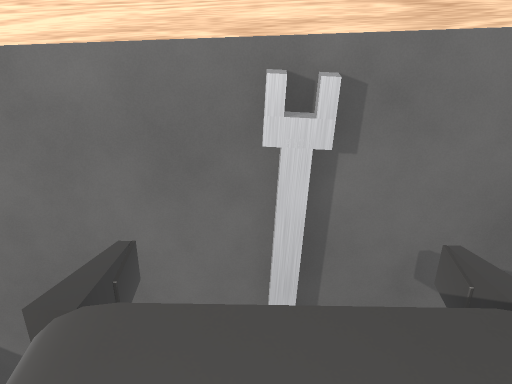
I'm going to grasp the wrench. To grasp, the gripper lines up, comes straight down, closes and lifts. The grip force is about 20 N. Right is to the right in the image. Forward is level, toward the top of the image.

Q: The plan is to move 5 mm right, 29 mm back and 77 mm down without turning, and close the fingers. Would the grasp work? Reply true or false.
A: true

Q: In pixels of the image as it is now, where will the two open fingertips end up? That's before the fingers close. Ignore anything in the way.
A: (190, 220) and (387, 223)

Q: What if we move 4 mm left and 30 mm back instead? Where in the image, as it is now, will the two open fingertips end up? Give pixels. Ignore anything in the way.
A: (135, 327) and (411, 331)

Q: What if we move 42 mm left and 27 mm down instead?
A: (47, 219) and (305, 223)

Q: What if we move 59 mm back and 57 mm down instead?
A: (178, 291) and (378, 295)
